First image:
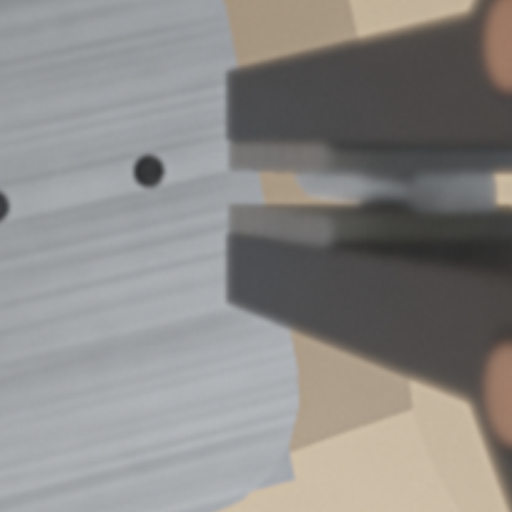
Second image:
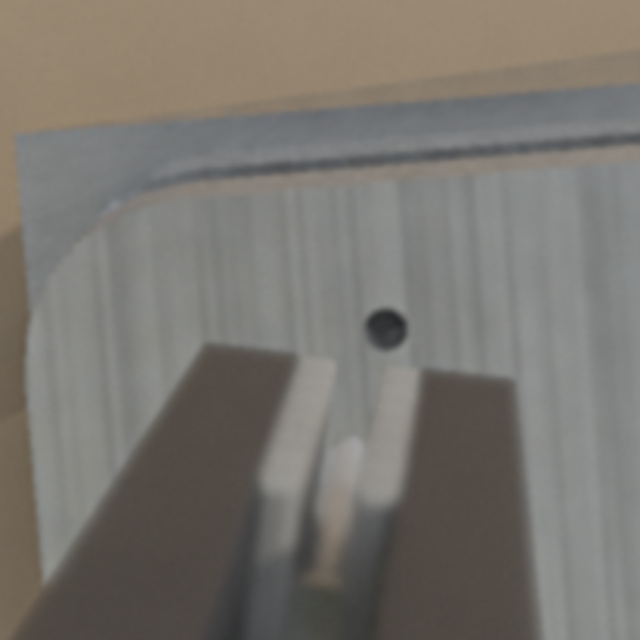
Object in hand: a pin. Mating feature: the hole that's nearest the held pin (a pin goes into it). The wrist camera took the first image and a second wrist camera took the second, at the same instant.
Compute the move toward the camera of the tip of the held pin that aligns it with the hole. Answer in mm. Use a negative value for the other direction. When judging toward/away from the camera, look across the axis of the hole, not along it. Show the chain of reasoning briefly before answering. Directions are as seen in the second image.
The second image: tip at [354, 439], hole at [385, 329]
The first image: tip at [296, 178], hole at [148, 171]
Let g be the gap along the axis, d the offset away from the second image's camera, and s the offset to the right in the second image
s ≈ -0.4 mm
In the second image it looks 6.5 mm out along the axis: 0.31 g + 0.95 d = 6.5
In the first image it looks 11.7 mm out along the axis: 0.31 g - 0.95 d - 0.01 s = 11.7
Solving: g = 29.3 mm, d = -2.7 mm
Answer: -2.7

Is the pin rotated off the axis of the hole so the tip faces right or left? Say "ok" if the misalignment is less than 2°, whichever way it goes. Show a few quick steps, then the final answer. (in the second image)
Tip at [354, 439]
20 mm back along its center line: [324, 584]
If it were straight, that would be at [320, 583]
The difference has a component of 3.7 px right
At about 19.94 px/mm, that's 3.7 / 19.94 = 0.2 mm
Its back end leans asin(0.2 / 20) = 1° that way, so its tip points left
Answer: ok

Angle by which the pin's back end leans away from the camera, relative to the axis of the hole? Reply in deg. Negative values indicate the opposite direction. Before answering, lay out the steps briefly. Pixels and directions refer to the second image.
If it were straight, the pin would be seen about 21° from end-on
It's seen about 21° from end-on
Its back end leans 21 - 21 = 0°
Answer: 0

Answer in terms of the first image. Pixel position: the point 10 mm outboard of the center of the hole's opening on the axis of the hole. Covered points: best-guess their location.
[184, 174]

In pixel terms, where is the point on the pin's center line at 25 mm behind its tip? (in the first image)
[443, 192]

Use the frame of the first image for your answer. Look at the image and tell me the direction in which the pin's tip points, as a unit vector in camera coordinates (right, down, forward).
[-0.19, -0.01, 0.98]

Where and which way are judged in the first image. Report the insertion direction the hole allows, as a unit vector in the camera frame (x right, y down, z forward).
[-0.19, 0.00, 0.98]

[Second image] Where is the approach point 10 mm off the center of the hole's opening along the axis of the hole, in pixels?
[375, 376]

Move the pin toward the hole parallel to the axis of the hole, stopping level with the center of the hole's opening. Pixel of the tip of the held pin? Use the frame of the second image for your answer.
[388, 291]

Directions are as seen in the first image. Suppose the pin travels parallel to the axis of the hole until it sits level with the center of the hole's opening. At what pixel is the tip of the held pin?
[176, 169]
